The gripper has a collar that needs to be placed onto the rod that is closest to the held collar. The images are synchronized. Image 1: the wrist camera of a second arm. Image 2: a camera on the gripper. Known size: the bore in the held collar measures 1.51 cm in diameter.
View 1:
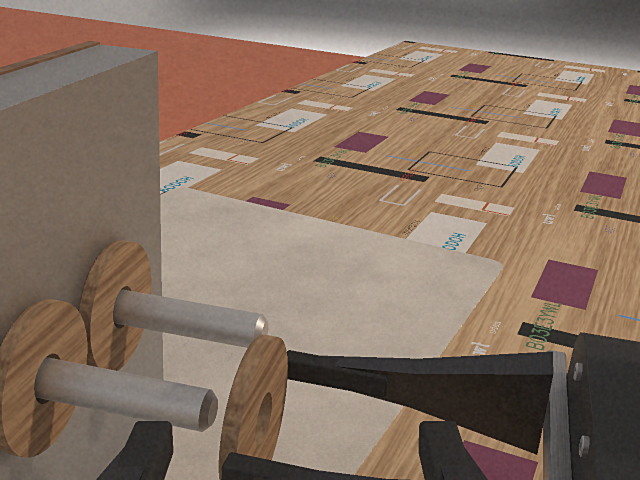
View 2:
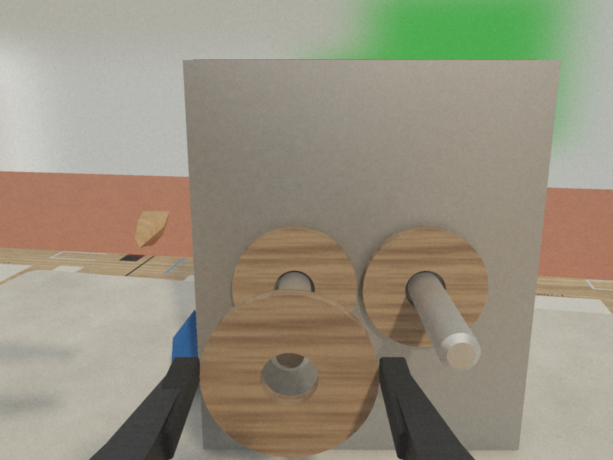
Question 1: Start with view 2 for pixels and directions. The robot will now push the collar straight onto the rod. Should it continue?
Yes. It's lined up and straight, so slide it straight on.
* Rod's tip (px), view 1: (213, 411)
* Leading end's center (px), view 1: (247, 415)
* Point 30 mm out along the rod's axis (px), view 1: (314, 432)
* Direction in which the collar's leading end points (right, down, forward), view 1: [-0.97, -0.15, 0.21]
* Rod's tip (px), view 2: (290, 355)
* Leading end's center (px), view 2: (290, 370)
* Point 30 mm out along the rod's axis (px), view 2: (286, 415)
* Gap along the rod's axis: 10.3 mm
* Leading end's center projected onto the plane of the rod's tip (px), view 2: (291, 352)
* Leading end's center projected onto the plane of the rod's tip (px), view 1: (213, 408)
